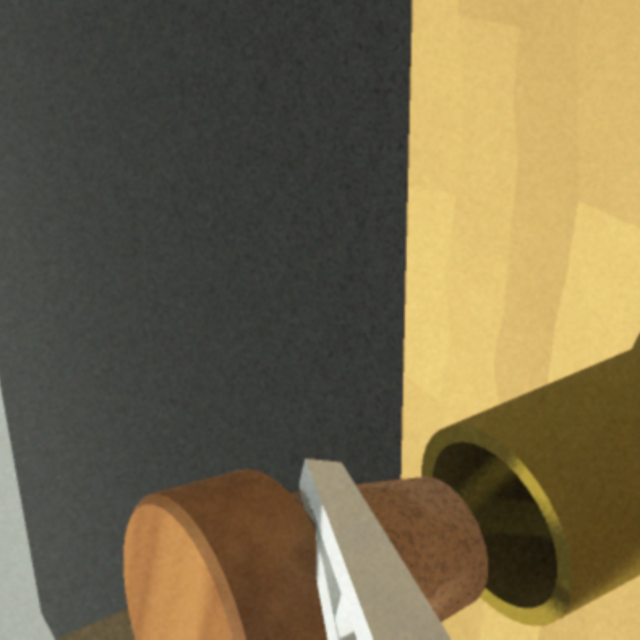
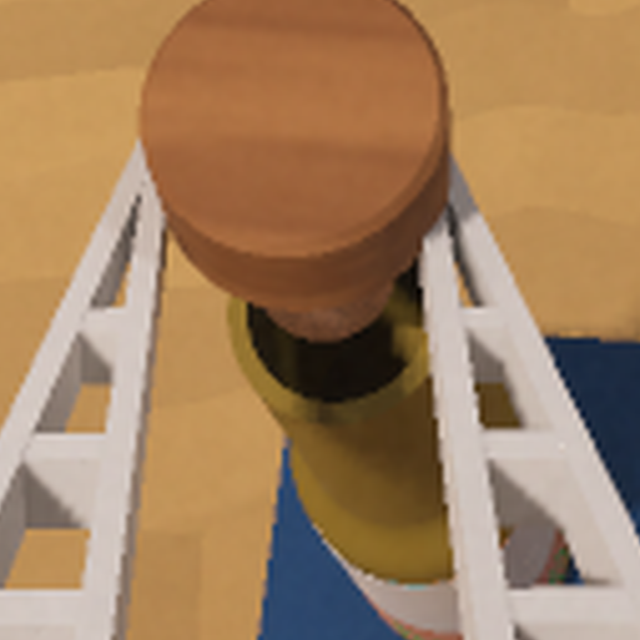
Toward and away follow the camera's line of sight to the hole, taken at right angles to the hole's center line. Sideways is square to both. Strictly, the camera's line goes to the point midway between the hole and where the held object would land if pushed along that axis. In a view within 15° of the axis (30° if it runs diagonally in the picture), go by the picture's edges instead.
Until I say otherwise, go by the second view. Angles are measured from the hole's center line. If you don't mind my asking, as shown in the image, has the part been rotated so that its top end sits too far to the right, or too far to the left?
Its top end sits 7° too far to the right.

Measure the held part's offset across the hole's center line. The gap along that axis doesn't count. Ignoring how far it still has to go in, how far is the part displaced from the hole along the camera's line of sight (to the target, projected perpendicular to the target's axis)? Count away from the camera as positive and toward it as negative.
+1.0 mm

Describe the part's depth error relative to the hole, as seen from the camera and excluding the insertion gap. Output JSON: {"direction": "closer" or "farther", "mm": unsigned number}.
{"direction": "farther", "mm": 1.0}
